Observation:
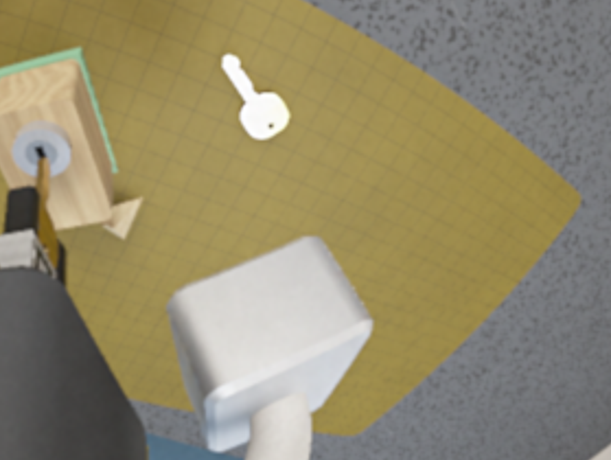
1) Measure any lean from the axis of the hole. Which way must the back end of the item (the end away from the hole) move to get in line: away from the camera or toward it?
Toward it
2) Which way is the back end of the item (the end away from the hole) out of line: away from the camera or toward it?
Away from the camera
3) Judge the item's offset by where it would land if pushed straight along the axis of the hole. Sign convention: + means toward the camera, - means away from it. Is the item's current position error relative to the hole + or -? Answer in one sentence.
The error is +.
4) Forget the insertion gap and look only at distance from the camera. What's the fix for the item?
Move it away from the camera.
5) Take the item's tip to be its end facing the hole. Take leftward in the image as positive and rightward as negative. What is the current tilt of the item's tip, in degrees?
5°
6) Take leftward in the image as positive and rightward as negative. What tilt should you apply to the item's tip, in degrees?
-5°
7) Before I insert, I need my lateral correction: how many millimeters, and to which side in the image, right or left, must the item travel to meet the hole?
1.6 mm, left
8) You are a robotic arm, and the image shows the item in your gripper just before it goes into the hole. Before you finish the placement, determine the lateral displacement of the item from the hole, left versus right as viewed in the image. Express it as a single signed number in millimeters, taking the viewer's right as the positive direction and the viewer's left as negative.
+1.6 mm
